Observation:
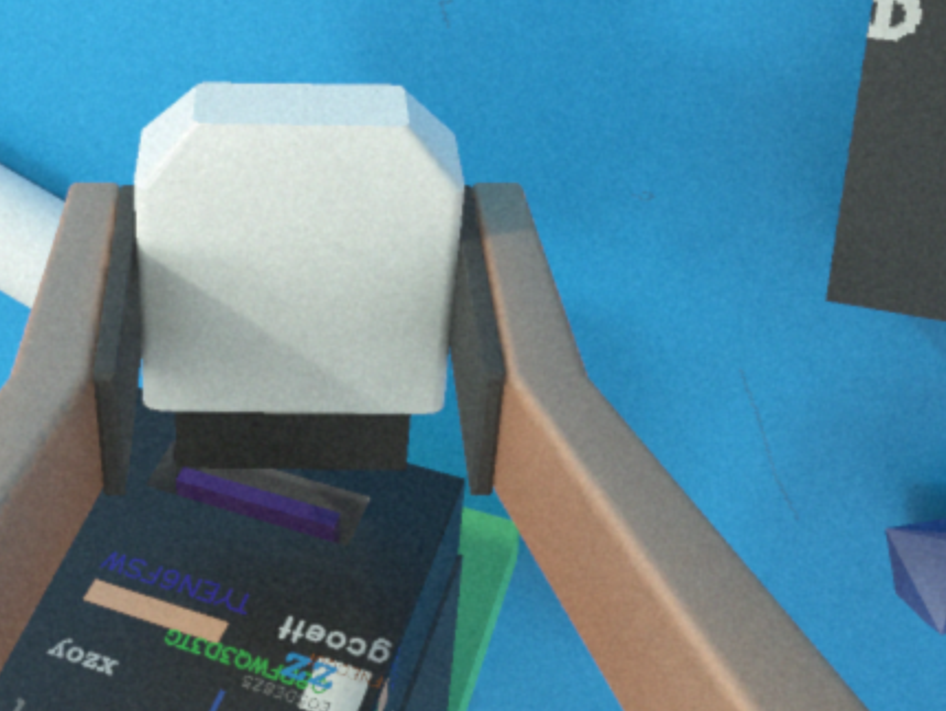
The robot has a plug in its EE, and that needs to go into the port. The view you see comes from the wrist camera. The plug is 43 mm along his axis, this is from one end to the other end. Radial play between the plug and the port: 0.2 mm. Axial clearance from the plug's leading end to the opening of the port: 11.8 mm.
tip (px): [291, 446]
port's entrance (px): [257, 491]
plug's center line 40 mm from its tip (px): [299, 133]
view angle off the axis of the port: 43°
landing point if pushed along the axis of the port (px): [290, 521]

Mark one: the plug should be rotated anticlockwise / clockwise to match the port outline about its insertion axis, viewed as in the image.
clockwise

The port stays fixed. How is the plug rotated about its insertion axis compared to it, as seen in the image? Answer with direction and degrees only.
counterclockwise 21 degrees

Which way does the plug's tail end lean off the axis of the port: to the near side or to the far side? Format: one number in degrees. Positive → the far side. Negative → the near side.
2

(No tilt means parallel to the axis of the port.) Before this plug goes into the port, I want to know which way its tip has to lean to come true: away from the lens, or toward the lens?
Away from the lens

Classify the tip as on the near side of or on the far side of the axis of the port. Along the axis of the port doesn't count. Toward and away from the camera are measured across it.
near side

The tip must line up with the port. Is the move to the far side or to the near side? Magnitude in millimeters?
far side, 5 mm

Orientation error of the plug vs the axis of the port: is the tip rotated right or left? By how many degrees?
left, 1°
